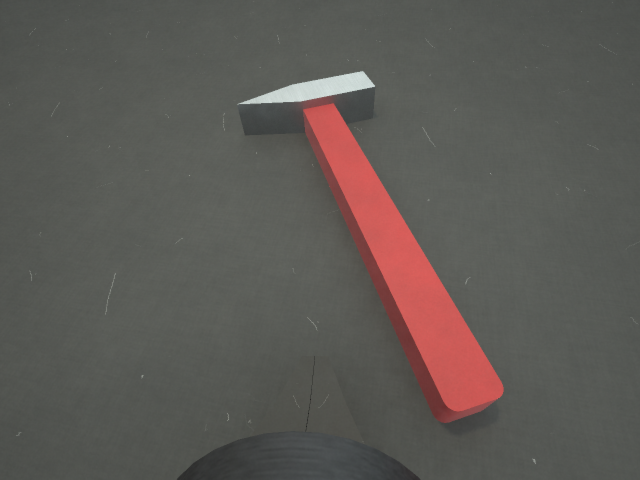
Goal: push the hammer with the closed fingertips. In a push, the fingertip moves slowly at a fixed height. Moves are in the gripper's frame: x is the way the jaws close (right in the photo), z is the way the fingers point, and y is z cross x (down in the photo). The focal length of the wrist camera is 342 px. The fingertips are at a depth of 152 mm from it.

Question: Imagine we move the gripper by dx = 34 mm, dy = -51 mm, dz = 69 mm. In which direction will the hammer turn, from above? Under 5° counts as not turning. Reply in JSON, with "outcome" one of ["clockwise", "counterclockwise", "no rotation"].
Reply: {"outcome": "counterclockwise"}

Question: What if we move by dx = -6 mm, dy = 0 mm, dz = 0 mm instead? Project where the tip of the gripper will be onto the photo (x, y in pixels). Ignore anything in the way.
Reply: (301, 364)

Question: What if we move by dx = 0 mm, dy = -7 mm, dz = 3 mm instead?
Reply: (315, 347)
